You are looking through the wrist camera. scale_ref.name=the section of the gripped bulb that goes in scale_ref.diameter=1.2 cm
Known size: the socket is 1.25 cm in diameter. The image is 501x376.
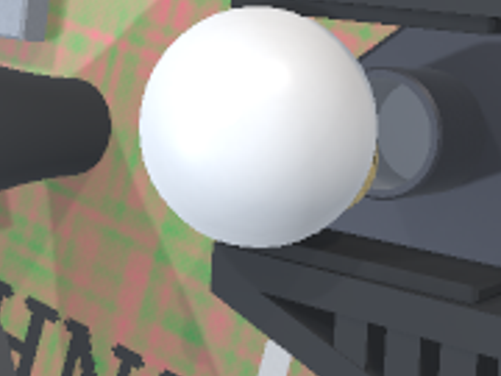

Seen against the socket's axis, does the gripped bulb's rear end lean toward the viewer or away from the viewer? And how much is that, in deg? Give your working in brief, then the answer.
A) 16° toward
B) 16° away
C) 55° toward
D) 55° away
Leading end at (322, 157)
30 mm back along its center line: (241, 117)
If it were straight, that would be at (148, 170)
The difference has a component of 85.1 px toward the viewer
At about 10.16 px/mm, that's 85.1 / 10.16 = 8.4 mm
Its rear end leans asin(8.4 / 30) = 16° that way, so its leading end points away from the viewer
Answer: A

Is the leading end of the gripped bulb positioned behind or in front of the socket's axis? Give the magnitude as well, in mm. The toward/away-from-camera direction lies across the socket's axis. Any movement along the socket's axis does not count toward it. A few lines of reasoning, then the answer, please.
Leading end at (322, 157), socket at (379, 133)
Gap along the axis ≈ 16.1 mm
Pushed straight in, it lands at (391, 152)
Its miss has a component of 10.5 px toward the viewer
Scale that way ≈ 8.06 px/mm
Offset = 10.5 / 8.06 = 1.3 mm
Answer: 1.3 mm in front

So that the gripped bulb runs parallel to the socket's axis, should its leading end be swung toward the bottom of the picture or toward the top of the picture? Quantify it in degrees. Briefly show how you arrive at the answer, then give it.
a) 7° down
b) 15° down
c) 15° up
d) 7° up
Leading end at (322, 157)
30 mm back along its center line: (241, 117)
If it were straight, that would be at (148, 170)
The difference has a component of 48.0 px toward the top of the picture
At about 12.44 px/mm, that's 48.0 / 12.44 = 3.9 mm
Its rear end leans asin(3.9 / 30) = 7° that way, so its leading end points toward the bottom of the picture
Answer: d
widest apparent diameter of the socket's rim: 112 px
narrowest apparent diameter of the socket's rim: 99 px
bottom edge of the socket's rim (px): (383, 189)
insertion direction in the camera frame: [0.54, 0.11, 0.84]
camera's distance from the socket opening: 15.1 cm
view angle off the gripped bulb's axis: 14°
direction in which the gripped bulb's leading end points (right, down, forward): [0.28, 0.27, 0.92]
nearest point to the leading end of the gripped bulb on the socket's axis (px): (309, 136)
